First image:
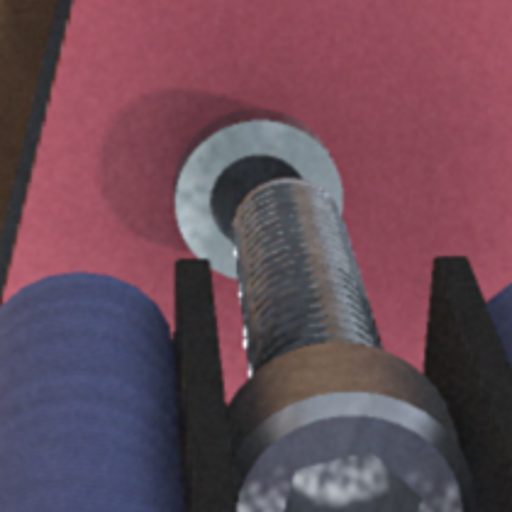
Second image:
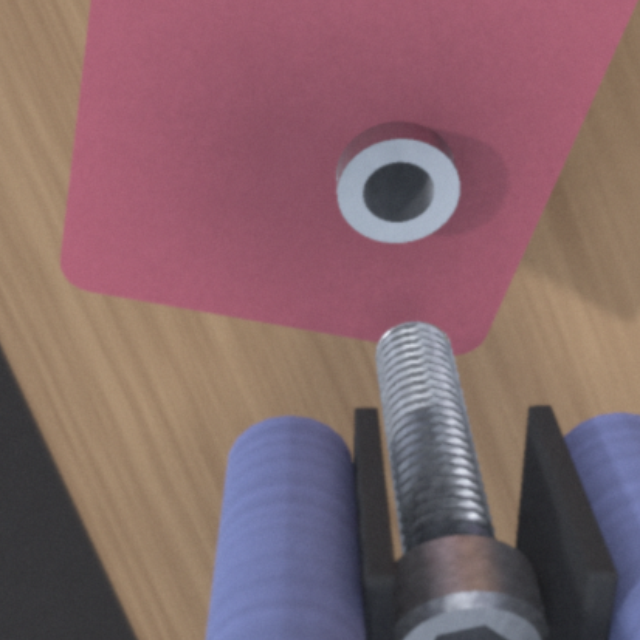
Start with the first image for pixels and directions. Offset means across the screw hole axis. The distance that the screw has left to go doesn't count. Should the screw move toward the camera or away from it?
away
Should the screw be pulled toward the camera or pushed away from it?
pushed
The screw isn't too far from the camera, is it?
No, it isn't.
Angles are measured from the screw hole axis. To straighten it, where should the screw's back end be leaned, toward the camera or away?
It should be leaned toward the camera.
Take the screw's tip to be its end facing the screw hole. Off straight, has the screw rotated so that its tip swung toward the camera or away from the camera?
Toward the camera
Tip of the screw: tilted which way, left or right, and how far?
2.2° to the right
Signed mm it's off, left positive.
-1.9 mm
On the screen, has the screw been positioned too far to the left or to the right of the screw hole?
It has been positioned too far to the right.
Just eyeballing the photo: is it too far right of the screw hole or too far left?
It's too far right.
